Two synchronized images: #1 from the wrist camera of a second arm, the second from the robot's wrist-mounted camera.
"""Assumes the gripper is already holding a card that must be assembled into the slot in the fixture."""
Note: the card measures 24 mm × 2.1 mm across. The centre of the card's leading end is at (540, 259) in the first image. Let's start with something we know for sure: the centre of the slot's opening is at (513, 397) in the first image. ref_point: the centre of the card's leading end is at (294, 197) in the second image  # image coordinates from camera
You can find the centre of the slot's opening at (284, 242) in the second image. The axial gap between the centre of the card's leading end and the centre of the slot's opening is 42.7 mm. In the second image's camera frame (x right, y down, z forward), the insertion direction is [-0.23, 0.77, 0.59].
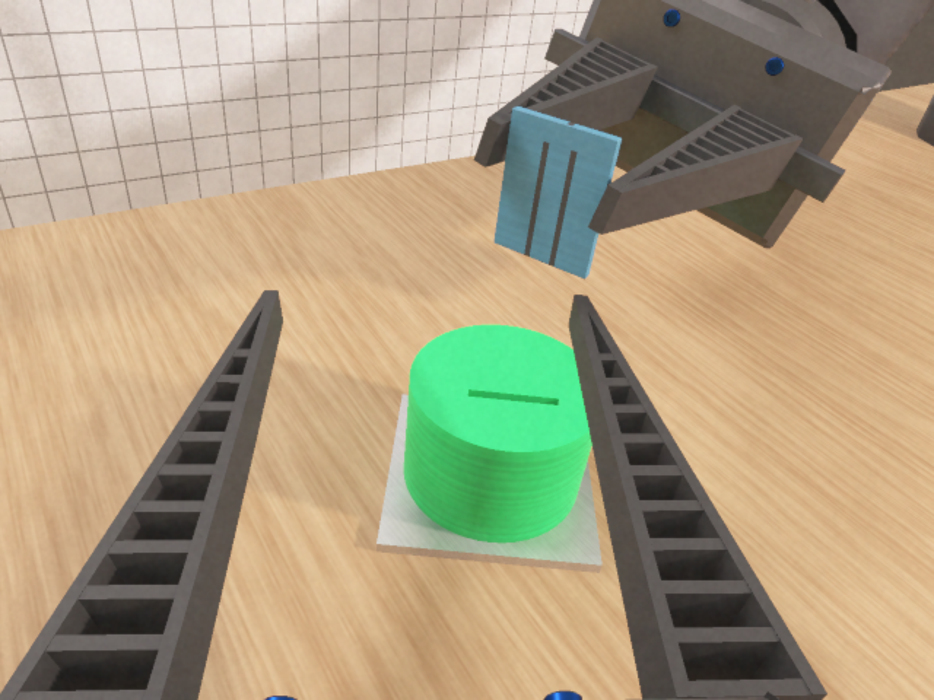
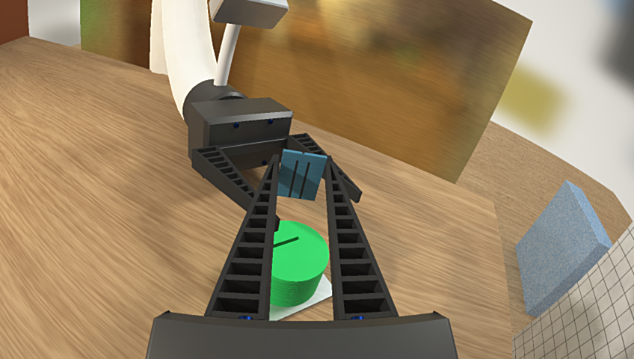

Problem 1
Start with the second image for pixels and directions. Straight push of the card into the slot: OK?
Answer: Not yet. Turn the card 31.1 degrees anticlockwise, as seen from its back end. Then guide it straight in.

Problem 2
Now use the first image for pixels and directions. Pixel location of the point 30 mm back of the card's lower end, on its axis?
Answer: (563, 132)

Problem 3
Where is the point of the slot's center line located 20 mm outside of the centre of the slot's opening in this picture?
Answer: (525, 337)

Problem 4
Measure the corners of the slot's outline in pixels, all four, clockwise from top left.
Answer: (468, 389), (559, 398), (559, 405), (467, 396)

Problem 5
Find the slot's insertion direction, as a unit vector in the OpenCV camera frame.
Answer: [-0.10, 0.79, 0.60]

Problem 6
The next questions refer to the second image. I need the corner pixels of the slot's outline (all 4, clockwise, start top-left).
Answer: (267, 246), (298, 236), (300, 239), (269, 249)

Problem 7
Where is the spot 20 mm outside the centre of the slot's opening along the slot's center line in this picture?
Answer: (288, 223)

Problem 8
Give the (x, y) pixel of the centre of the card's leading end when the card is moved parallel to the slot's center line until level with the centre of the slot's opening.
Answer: (284, 242)

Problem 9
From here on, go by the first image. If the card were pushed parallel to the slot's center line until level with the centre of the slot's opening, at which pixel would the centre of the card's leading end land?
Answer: (513, 397)
